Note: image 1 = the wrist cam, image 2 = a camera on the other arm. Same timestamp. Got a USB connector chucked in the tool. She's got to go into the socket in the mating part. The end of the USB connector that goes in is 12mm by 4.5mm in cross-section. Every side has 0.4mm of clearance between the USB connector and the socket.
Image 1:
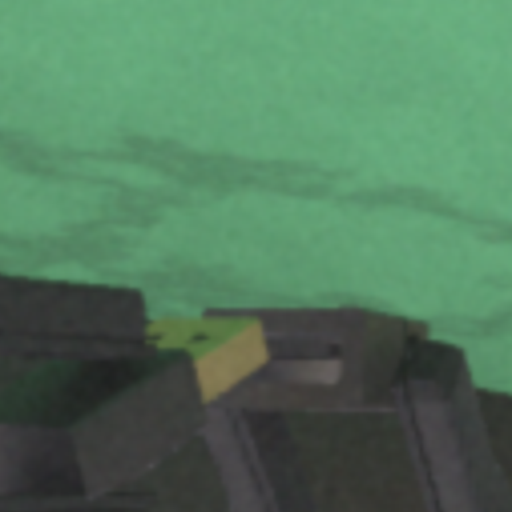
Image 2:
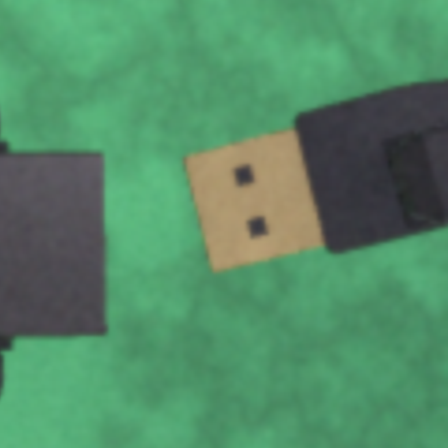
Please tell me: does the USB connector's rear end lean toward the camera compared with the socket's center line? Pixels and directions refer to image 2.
yes
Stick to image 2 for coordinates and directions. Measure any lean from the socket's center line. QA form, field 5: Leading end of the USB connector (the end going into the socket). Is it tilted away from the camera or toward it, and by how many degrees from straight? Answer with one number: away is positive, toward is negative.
25°
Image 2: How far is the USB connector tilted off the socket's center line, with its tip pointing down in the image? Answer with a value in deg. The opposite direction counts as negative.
+13
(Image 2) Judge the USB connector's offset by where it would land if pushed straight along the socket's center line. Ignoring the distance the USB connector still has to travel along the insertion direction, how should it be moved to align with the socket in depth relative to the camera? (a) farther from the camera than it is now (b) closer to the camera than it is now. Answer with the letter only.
b
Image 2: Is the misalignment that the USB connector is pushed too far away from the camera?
Yes
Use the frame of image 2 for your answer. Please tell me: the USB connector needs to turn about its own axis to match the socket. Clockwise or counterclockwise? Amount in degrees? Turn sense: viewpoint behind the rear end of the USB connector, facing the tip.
clockwise, 1°
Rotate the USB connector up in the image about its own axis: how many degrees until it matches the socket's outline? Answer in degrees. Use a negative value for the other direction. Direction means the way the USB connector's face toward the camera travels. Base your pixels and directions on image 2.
+1
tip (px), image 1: [214, 338]
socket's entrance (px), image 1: [281, 357]
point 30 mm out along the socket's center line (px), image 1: [157, 343]
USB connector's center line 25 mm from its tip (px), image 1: [55, 441]
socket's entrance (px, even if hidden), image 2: [98, 244]
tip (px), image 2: [201, 214]
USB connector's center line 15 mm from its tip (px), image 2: [344, 177]
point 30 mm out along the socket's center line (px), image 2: [389, 238]
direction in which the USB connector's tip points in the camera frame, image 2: [-0.94, 0.24, 0.23]
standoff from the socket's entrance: 10.7 mm
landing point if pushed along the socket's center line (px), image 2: [95, 216]
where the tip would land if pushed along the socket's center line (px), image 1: [256, 343]
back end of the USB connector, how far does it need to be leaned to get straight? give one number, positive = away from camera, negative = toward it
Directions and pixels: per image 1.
-11°
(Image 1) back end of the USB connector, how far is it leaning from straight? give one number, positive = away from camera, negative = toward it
+11°
